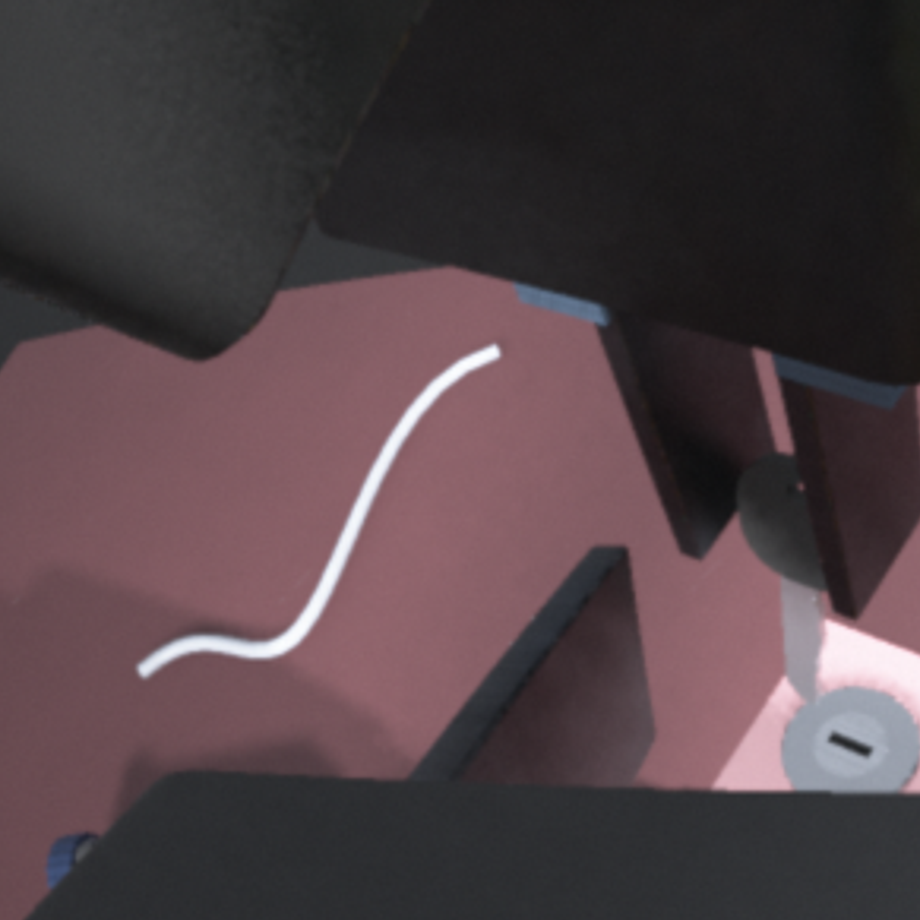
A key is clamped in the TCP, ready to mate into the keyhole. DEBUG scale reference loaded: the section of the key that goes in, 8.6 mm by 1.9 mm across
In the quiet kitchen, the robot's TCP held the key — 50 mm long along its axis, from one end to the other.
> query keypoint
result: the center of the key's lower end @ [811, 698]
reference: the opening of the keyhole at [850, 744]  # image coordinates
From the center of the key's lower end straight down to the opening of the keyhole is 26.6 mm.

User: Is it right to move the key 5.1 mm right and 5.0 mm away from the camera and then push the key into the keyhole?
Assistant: No. Swing the key's top 8° left and 8° towards the camera, pivoting on its tip. Then make that move, and guide it straight in.

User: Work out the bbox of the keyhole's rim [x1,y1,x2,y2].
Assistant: [826, 730, 874, 758]

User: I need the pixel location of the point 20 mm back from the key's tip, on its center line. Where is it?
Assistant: [807, 615]

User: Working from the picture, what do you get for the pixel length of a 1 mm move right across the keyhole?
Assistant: 5.1

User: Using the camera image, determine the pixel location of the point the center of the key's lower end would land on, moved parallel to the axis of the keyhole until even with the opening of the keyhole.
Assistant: [830, 772]

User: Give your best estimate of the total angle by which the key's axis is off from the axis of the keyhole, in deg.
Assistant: 11
